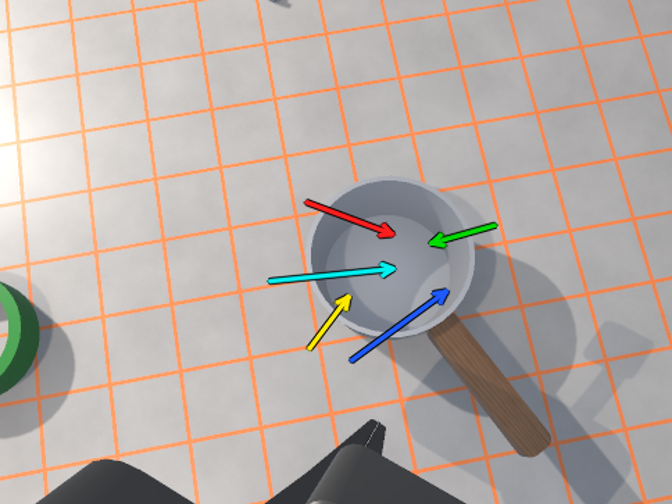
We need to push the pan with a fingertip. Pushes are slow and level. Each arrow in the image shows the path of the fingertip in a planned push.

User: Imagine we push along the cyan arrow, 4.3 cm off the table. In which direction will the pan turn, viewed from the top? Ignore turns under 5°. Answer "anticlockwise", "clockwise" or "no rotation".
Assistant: no rotation
